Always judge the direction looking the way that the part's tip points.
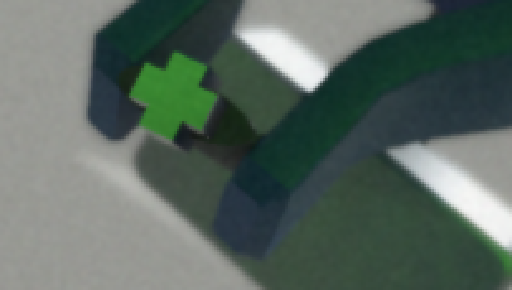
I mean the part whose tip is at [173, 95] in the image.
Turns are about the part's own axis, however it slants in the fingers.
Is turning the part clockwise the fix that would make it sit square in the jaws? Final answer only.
No
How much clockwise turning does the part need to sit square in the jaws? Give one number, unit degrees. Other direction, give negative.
-14
